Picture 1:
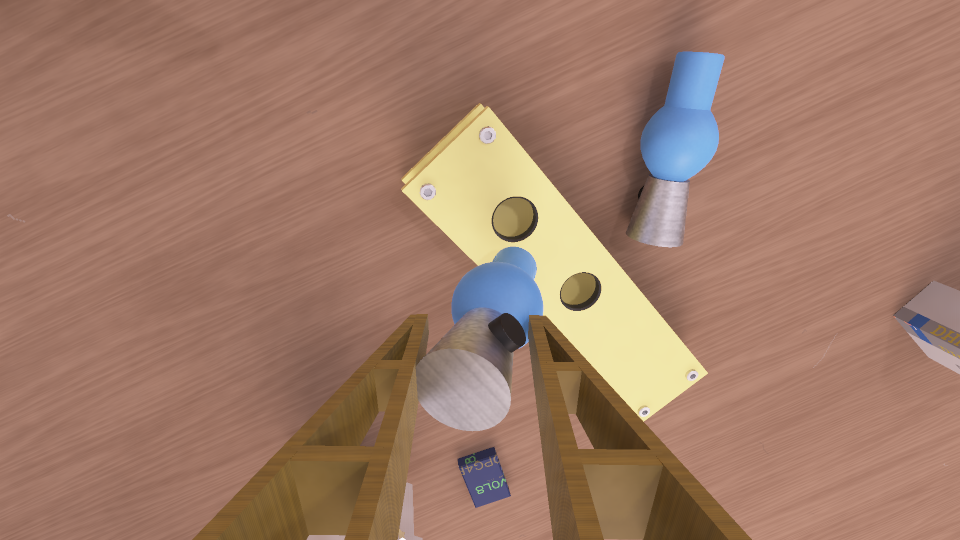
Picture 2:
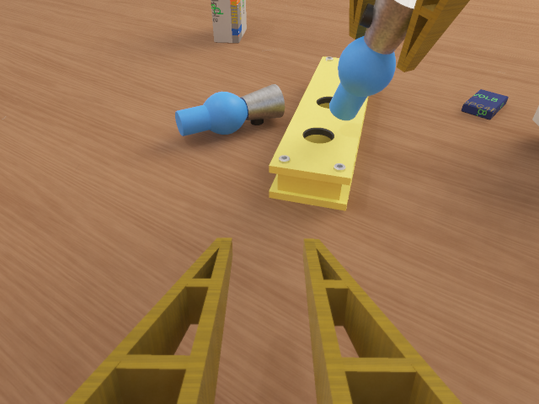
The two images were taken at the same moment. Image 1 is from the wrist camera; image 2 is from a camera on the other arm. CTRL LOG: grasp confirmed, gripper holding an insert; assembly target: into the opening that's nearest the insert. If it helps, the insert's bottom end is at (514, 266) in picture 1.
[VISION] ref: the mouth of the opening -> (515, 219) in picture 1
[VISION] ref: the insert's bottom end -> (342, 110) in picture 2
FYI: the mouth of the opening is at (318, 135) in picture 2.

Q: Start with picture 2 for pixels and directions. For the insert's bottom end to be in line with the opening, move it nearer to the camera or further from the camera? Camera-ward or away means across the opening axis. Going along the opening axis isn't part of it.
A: nearer
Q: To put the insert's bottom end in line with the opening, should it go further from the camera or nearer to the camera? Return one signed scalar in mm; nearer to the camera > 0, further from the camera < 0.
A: 6.1
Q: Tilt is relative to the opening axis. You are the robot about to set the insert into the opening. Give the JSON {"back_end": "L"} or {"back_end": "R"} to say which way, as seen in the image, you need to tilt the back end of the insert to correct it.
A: {"back_end": "L"}
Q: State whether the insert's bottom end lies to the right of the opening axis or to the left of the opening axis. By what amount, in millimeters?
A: right, 10.0 mm
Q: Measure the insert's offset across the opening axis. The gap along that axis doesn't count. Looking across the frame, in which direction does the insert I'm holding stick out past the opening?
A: To the right.
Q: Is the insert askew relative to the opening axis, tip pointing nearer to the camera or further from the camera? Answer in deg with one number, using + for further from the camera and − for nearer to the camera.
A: 17
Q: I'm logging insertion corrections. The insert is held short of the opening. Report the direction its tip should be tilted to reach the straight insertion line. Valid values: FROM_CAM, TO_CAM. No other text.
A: TO_CAM
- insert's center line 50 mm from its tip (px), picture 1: (473, 361)
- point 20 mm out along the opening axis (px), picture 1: (531, 240)
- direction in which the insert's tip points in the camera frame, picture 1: [0.25, -0.42, 0.87]
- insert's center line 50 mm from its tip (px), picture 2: (394, 16)
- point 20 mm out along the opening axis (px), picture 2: (321, 96)
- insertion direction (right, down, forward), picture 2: [0.00, 0.78, 0.63]
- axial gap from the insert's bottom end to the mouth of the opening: 11.0 mm
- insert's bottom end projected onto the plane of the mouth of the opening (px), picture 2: (339, 130)
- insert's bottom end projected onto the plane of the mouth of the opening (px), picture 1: (507, 253)
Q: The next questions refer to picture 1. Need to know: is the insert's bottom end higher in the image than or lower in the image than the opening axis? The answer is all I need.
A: lower
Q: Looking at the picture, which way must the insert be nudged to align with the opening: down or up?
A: Up
